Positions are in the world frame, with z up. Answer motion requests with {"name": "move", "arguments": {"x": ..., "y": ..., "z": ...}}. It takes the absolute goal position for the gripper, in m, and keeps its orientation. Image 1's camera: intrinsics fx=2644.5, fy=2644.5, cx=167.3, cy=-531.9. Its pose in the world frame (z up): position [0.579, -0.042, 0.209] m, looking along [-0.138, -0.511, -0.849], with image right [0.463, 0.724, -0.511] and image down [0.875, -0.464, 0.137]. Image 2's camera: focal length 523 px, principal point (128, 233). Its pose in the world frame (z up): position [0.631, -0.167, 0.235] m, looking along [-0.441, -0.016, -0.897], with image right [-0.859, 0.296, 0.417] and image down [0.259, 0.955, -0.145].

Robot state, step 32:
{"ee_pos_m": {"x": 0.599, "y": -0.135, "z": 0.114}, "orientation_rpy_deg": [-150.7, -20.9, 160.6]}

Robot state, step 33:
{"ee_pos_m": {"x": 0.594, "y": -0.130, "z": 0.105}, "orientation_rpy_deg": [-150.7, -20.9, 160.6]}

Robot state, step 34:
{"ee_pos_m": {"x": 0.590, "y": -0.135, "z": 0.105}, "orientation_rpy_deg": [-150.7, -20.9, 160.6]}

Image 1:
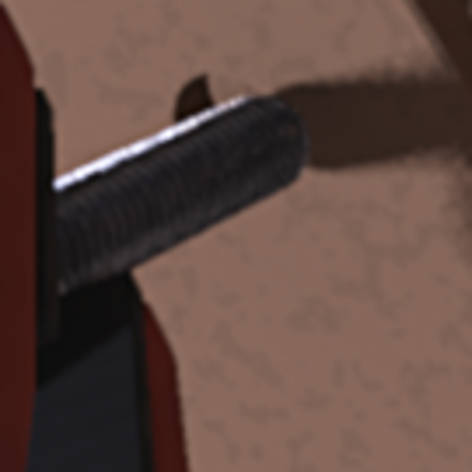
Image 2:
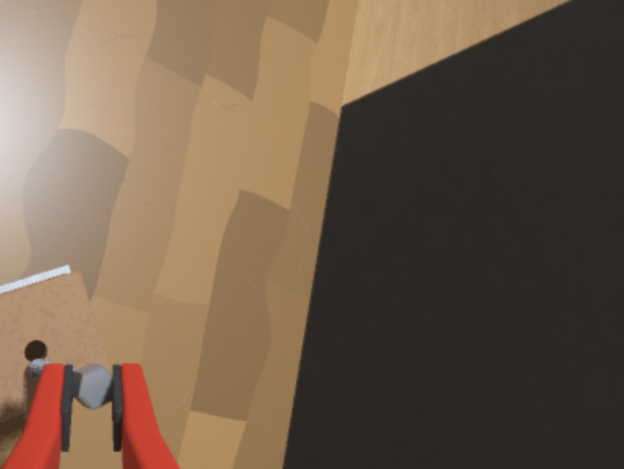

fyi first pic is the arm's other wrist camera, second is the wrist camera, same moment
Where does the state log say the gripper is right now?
{"x": 0.590, "y": -0.135, "z": 0.105}

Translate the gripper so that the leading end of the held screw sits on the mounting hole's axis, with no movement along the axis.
{"name": "move", "arguments": {"x": 0.589, "y": -0.139, "z": 0.105}}

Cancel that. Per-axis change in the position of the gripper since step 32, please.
{"x": -0.009, "y": 0.000, "z": -0.009}

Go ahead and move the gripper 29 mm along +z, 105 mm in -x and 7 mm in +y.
{"name": "move", "arguments": {"x": 0.485, "y": -0.128, "z": 0.134}}
